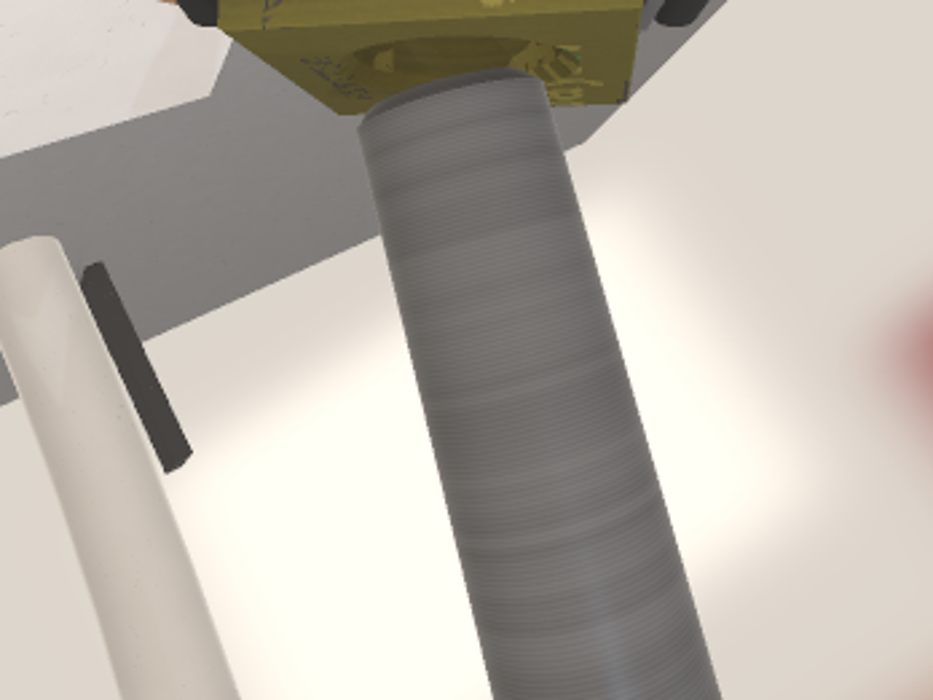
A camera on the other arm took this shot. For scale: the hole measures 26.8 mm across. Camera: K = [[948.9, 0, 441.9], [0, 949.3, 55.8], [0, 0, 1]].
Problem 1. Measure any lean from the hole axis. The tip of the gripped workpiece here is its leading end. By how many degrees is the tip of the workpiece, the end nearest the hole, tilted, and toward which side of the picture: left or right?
14° to the left
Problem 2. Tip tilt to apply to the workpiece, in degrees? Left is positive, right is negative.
-14°
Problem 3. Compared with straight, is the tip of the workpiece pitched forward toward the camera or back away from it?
The tip is pitched forward toward the camera.
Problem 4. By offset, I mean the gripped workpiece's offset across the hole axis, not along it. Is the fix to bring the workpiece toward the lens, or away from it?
Toward the lens, 2.7 mm.
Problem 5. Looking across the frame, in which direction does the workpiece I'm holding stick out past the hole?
To the left.
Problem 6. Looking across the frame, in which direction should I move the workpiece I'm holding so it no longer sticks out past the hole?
To the right.
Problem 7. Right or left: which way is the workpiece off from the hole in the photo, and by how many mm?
Left, 1.5 mm
